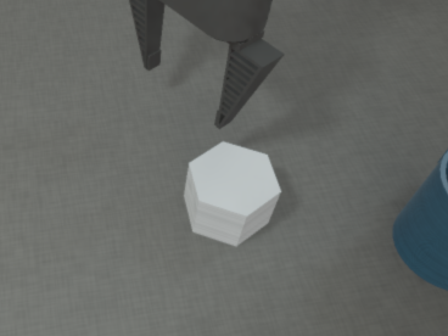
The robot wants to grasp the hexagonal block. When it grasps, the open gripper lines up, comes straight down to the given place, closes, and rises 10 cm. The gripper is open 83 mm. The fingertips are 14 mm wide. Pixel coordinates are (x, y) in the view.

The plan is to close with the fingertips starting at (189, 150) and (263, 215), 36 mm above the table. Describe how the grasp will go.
It's held firmly, and lifts cleanly.
